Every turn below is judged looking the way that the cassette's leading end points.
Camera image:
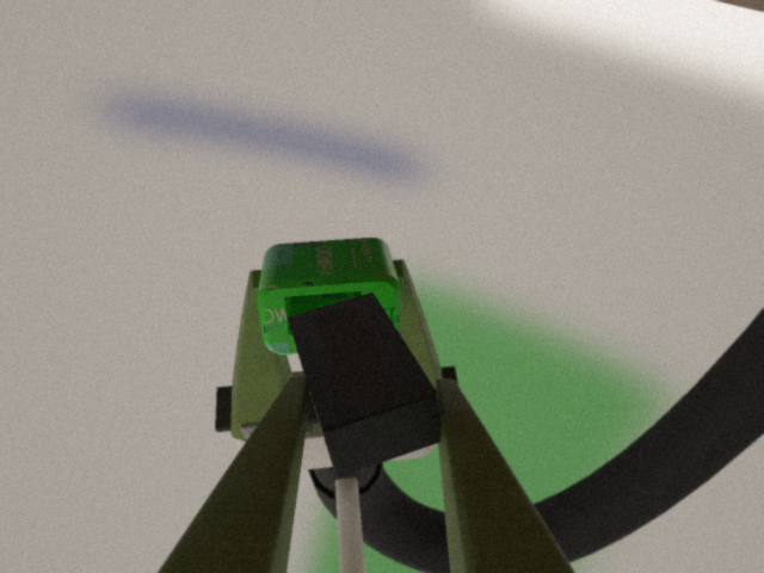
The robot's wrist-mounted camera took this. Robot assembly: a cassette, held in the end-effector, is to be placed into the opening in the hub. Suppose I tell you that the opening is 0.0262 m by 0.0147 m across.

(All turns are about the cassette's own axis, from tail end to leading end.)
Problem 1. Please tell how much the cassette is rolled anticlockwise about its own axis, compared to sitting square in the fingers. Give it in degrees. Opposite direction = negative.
12

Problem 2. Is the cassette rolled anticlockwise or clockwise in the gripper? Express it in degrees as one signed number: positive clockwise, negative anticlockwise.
-12
